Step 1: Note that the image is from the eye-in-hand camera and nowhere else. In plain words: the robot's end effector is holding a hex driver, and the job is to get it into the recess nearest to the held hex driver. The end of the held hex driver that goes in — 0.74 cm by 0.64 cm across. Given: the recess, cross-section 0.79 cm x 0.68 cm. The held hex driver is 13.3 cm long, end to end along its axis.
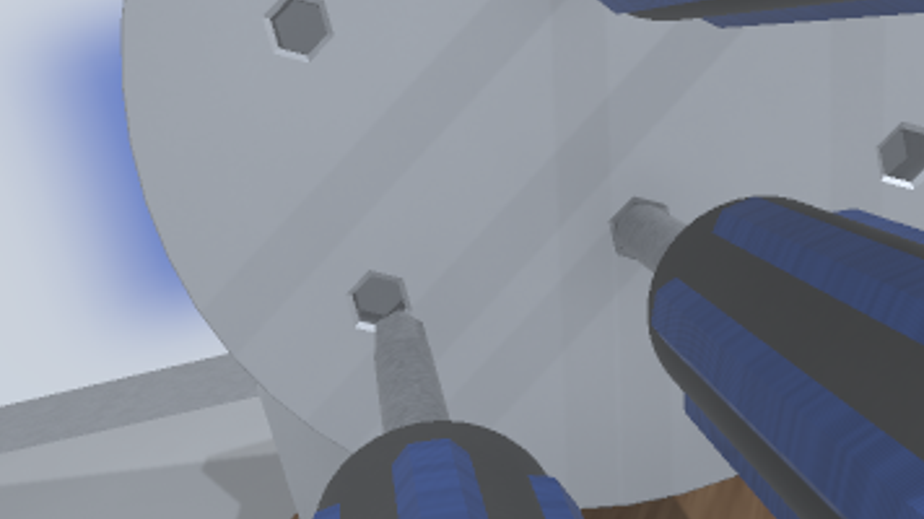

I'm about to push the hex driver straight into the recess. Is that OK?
Not yet. Tilt the hex driver's back end 2 degrees to the left and 3 degrees toward the top of the picture, pivoting on its tip. Roll it 15 degrees anticlockwise, as seen from its back end. Shift the hex driver 2.6 mm to the left and 2.6 mm toward the top of the picture. Then push it straight in.
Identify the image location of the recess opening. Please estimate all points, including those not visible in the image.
[378, 303]
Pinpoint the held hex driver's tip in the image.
[398, 334]
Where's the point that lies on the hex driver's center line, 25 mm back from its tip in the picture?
[410, 397]
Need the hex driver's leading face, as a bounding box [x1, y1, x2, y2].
[378, 313, 418, 355]
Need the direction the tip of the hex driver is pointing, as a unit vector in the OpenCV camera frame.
[-0.07, -0.30, 0.95]
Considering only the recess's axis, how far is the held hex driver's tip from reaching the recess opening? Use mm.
Unclear from nearly end-on: probably 3 to 21 mm. A side view would settle it.
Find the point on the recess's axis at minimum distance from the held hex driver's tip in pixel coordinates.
[379, 316]
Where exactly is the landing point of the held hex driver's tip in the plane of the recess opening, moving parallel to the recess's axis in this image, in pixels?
[397, 321]
